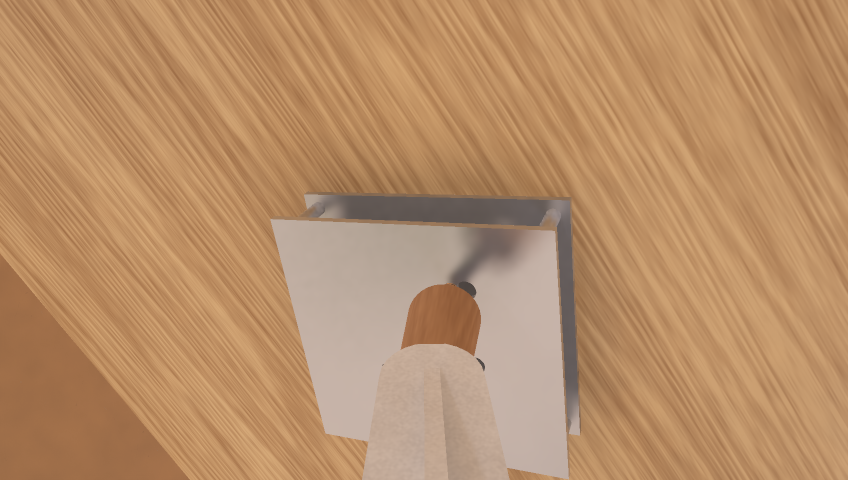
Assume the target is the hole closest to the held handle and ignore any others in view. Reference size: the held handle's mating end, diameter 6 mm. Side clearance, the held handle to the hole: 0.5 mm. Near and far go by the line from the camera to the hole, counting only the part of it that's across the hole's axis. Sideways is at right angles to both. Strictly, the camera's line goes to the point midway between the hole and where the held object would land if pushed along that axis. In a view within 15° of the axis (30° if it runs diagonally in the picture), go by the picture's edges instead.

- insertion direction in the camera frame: [0.37, -0.44, 0.82]
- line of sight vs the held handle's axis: 21.0°
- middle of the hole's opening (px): (466,290)
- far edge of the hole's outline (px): (461,297)
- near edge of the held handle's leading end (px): (454,283)
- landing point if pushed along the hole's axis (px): (452,286)

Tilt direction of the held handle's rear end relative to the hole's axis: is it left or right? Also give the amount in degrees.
right, 8.1°
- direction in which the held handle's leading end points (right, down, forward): [0.11, -0.28, 0.95]

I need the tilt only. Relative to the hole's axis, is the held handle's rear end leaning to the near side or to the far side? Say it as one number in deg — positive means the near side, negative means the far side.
17.7
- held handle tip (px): (449,291)
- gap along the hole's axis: 2.8 mm
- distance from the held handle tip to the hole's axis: 4.5 mm
